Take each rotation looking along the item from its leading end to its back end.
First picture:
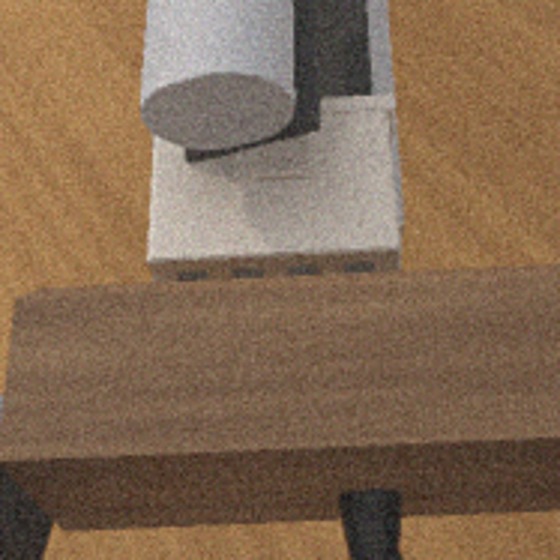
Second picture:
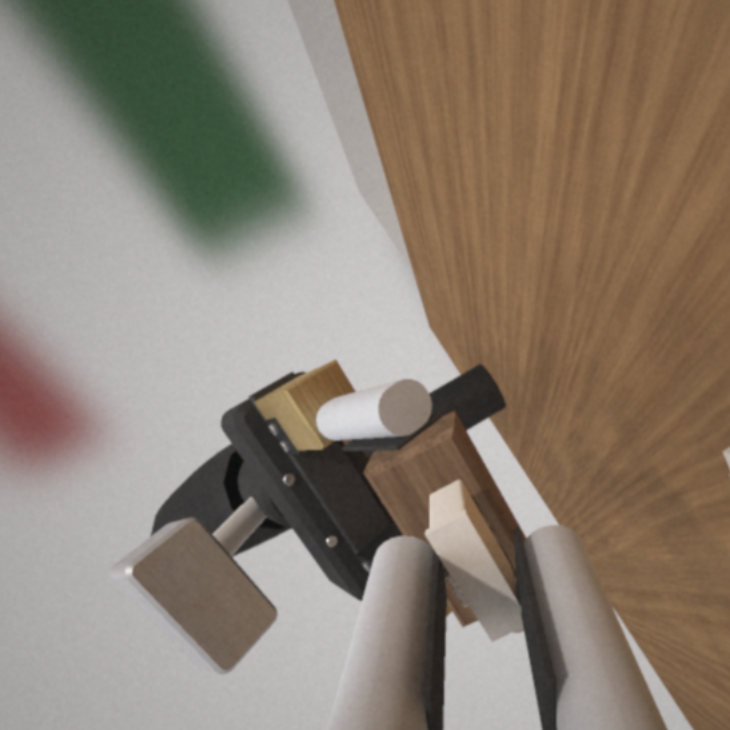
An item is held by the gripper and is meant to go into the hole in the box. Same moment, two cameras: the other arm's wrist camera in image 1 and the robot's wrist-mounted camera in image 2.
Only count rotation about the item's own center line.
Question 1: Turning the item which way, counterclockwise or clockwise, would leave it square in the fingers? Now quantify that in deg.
24° counterclockwise
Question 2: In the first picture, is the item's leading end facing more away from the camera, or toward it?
toward
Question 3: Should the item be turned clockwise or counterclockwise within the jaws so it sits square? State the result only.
counterclockwise
